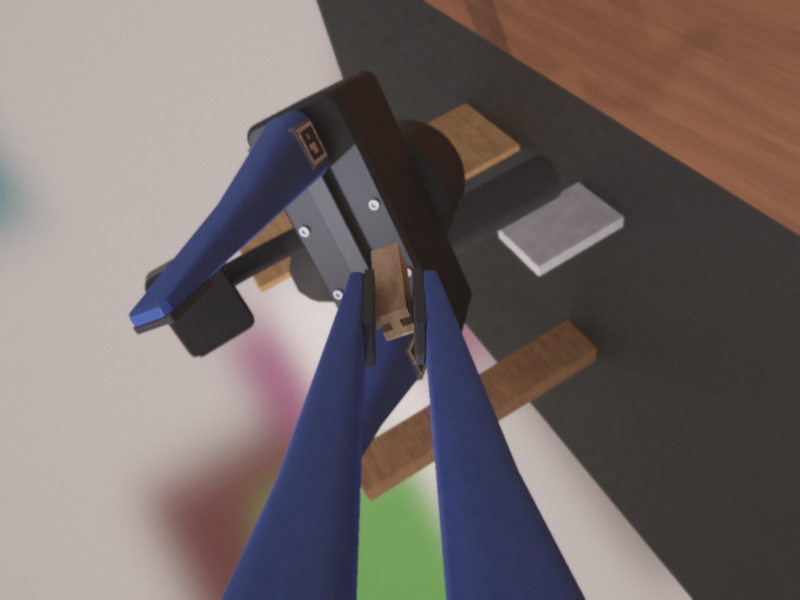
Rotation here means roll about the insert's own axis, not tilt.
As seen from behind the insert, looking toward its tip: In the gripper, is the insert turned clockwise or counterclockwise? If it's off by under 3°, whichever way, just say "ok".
Counterclockwise

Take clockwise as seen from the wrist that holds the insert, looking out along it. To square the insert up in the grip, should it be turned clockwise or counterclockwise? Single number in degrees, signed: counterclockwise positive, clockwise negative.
-19
